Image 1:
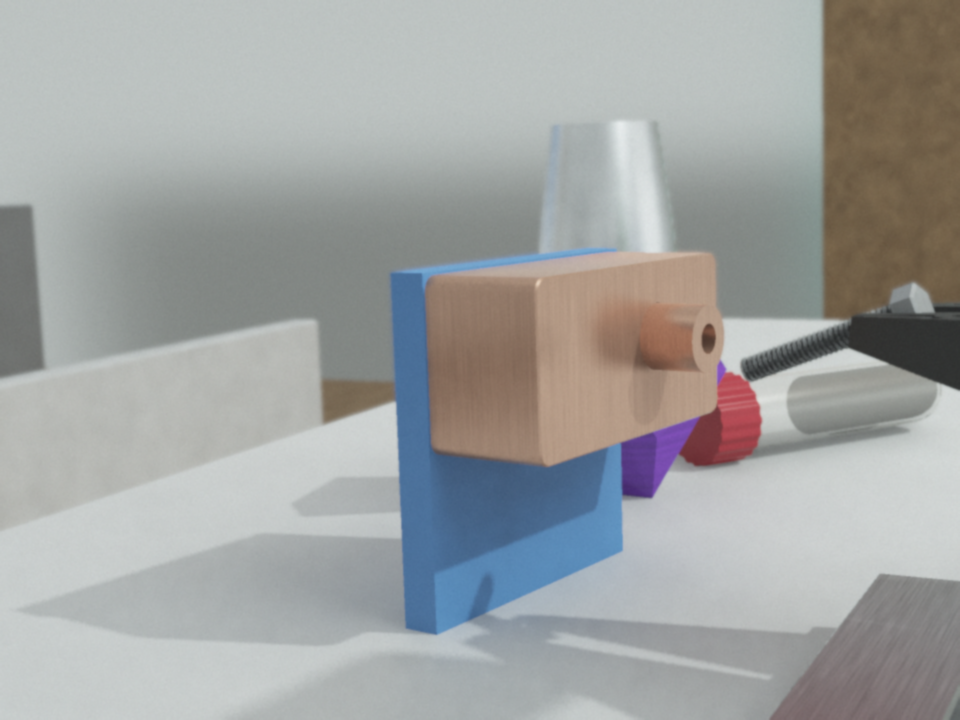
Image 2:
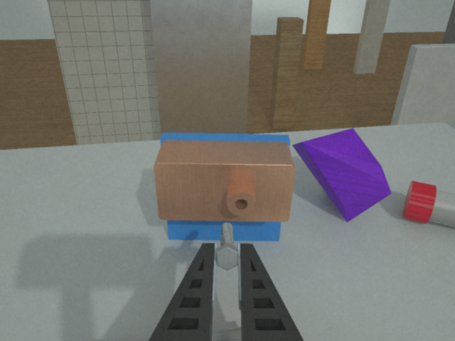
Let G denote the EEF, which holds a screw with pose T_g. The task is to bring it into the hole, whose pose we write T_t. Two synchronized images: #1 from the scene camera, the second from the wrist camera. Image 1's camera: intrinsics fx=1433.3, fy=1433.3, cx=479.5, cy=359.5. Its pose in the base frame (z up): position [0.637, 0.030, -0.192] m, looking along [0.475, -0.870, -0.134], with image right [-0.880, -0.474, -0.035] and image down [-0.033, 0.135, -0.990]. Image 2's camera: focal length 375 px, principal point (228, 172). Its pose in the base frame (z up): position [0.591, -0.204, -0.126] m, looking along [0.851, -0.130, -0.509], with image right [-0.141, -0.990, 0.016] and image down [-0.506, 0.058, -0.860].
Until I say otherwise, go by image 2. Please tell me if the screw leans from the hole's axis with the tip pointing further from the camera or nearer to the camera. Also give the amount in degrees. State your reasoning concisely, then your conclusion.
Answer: Tip at (226, 227)
30 mm back along its center line: (227, 253)
If it were straight, that would be at (226, 278)
The difference has a component of 21.6 px nearer to the camera
At about 1.99 px/mm, that's 21.6 / 1.99 = 10.9 mm
Its tail end leans asin(10.9 / 30) = 21° that way, so its tip points further from the camera
So: 21 deg further
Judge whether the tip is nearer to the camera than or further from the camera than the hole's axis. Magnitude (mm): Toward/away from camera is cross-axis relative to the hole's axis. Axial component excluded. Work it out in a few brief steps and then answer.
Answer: Image 2: tip at (226, 227), hole at (241, 204)
Image 1: tip at (746, 370), hole at (708, 338)
Let g be the gap along the axis, d the offset away from image 2's camera, and s the offset to the right in image 2
s ≈ -6.8 mm
In image 2 it looks 9.9 mm out along the axis: 0.58 g + 0.81 d + 0.03 s = 9.9
In image 1 it looks 7.2 mm out along the axis: 0.89 g + 0.08 d + 0.46 s = 7.2
Solving: g = 11.2 mm, d = 4.5 mm
So: 4.5 mm further
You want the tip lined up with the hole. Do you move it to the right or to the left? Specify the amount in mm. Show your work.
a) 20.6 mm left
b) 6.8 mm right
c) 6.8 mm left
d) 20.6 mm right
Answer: Tip at (226, 227), hole at (241, 204)
Gap along the axis ≈ 11.2 mm
Pushed straight in, it lands at (227, 212)
Its miss has a component of 14.6 px to the left
Scale that way ≈ 2.15 px/mm
Offset = 14.6 / 2.15 = 6.8 mm
So: b
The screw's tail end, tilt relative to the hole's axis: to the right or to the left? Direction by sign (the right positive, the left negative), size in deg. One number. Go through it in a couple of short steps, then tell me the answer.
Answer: Tip at (226, 227)
30 mm back along its center line: (227, 253)
If it were straight, that would be at (226, 278)
The difference has a component of 1.6 px to the right
At about 2.71 px/mm, that's 1.6 / 2.71 = 0.6 mm
Its tail end leans asin(0.6 / 30) = 1° that way, so its tip points to the left
So: 1
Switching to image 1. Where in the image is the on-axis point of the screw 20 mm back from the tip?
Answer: (842, 335)
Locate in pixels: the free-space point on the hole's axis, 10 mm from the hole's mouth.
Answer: (756, 341)
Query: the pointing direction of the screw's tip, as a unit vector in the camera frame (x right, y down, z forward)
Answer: [-0.74, 0.31, 0.60]
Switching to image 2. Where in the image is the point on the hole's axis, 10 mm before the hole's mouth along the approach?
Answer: (242, 217)
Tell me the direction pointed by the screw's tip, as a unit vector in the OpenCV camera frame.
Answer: [-0.01, -0.16, 0.99]
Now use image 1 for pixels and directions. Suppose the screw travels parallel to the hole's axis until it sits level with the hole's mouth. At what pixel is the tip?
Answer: (692, 367)
